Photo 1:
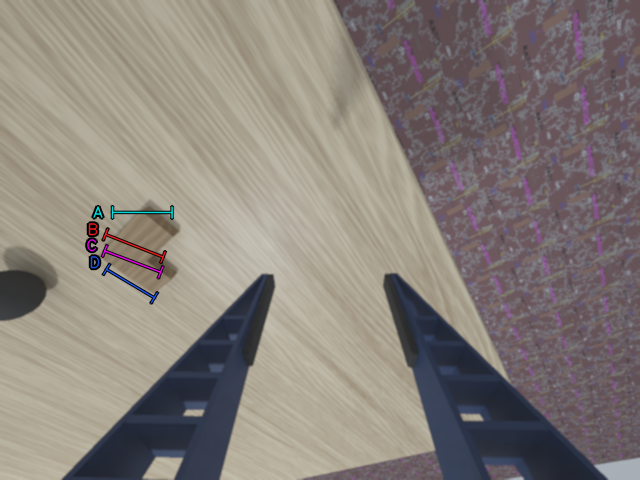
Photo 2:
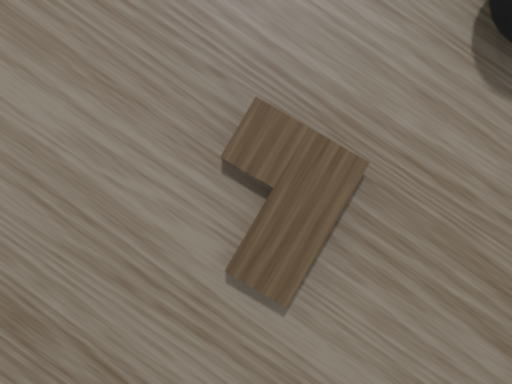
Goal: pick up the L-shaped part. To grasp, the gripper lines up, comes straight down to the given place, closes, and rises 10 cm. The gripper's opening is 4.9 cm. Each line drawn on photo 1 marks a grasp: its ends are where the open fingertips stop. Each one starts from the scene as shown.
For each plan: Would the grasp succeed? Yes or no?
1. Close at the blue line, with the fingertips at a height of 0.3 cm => No
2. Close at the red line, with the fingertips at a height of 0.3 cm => Yes
